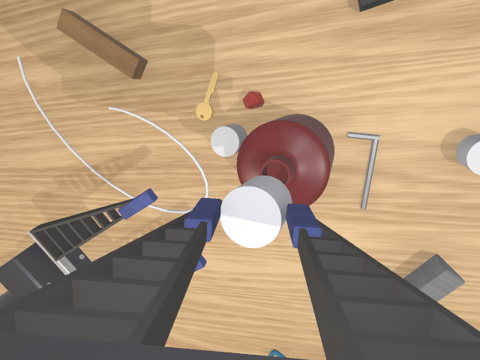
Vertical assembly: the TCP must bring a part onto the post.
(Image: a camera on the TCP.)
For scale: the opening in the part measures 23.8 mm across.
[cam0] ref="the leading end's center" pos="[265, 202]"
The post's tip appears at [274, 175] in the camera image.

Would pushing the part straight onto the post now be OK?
Not yet. Tilt the part's back end 4° down in the image, pivoting on its leading end. Move the part 6.9 mm left and 0.5 mm up in the image. Then push it straight on.
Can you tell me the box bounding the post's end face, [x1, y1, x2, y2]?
[259, 159, 290, 190]
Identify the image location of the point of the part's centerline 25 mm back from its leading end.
[251, 215]
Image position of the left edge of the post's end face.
[259, 173]
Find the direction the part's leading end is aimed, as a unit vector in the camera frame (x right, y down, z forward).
[0.32, -0.18, 0.93]
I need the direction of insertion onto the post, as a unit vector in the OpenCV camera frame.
[0.31, -0.25, 0.92]
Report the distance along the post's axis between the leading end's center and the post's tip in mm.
57.0 mm
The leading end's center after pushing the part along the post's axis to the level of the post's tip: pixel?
[284, 176]
